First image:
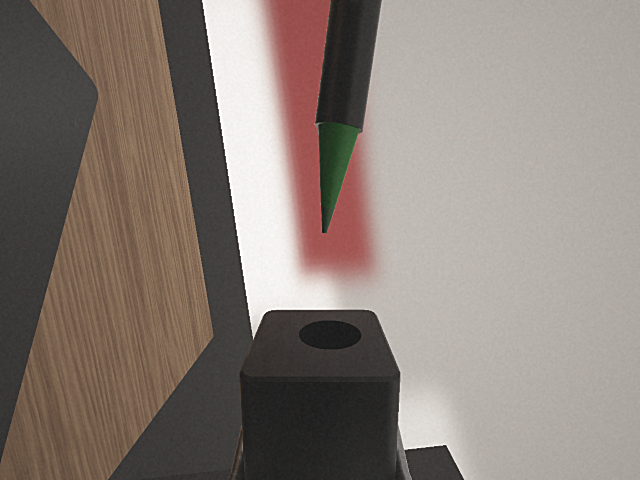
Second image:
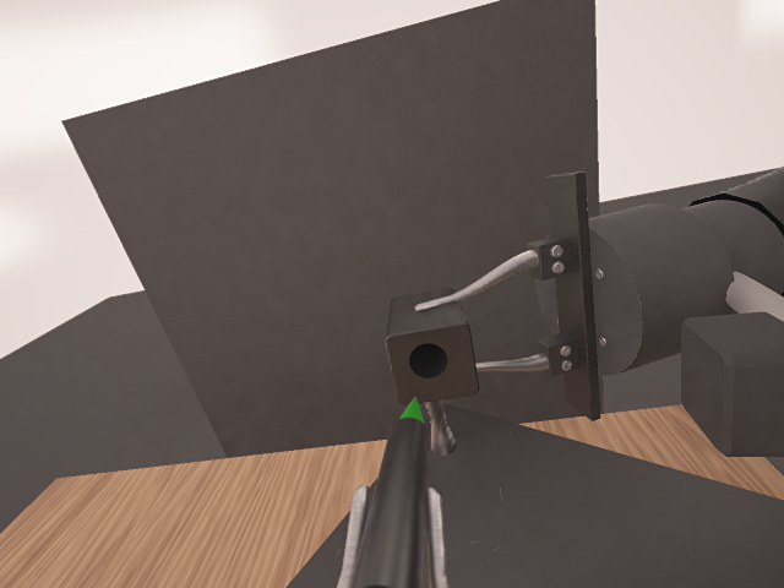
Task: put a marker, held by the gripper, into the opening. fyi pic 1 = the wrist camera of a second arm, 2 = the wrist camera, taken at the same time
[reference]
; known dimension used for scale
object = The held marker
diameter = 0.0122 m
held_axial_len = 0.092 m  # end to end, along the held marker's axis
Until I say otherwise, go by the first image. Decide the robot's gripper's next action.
Tilt the marker's back end 8° left and 4° to the near side, pivoting on its leading end. Move the marker 2 mm right and 6 mm to the near side. Then guide it straight in.
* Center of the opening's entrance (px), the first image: [329, 333]
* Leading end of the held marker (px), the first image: [324, 232]
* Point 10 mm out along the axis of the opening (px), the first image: [330, 296]
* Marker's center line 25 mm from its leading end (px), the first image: [337, 134]
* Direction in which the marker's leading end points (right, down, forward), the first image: [-0.13, 0.98, 0.13]
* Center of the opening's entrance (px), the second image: [428, 361]
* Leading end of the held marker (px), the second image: [415, 398]
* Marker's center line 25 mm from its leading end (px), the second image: [409, 433]
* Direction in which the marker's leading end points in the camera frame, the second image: [0.12, -0.17, 0.98]
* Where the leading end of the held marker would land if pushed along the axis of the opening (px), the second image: [414, 366]
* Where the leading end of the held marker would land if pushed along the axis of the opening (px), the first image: [324, 323]

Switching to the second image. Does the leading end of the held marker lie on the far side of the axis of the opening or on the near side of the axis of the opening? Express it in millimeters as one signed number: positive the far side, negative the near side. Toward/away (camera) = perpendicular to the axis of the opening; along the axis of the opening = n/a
2

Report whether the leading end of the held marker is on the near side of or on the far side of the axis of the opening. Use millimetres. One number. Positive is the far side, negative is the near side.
2
